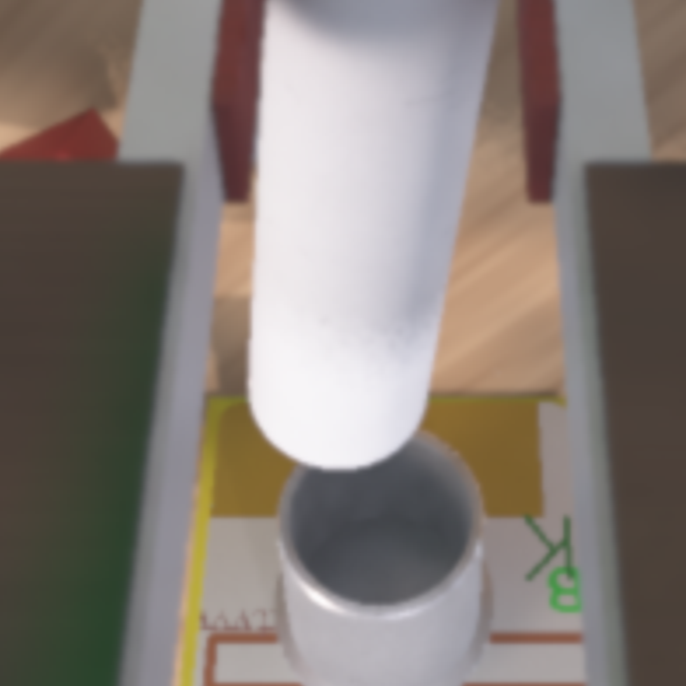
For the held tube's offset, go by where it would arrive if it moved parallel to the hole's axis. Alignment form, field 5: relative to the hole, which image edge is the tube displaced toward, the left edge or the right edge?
Left edge
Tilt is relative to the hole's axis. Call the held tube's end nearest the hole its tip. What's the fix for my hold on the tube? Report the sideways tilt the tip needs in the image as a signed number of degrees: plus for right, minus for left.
5°
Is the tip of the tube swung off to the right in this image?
No.
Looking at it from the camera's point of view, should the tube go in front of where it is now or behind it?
front
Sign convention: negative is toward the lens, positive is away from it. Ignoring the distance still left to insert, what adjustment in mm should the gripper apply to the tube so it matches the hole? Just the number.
-9.3
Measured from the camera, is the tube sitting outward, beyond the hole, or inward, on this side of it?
Outward
